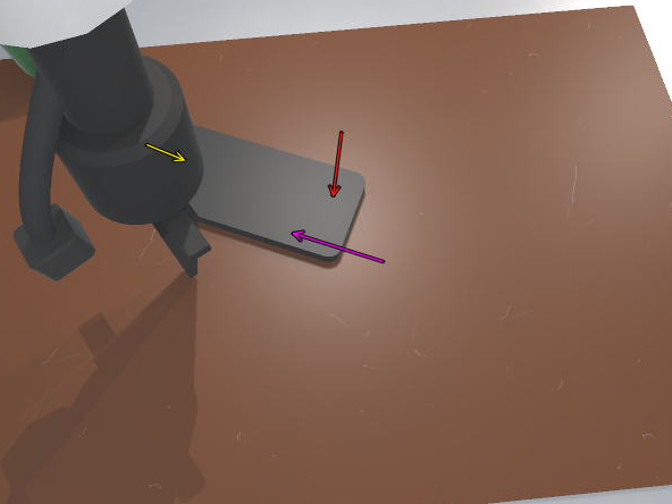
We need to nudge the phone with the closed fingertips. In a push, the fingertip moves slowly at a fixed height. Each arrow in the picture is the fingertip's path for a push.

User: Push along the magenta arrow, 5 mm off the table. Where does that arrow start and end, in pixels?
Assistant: From [383, 261] to [293, 233]

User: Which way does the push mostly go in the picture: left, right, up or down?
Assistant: left

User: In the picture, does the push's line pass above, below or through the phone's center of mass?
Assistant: Below it

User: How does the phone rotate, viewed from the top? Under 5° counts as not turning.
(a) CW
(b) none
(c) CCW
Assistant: a
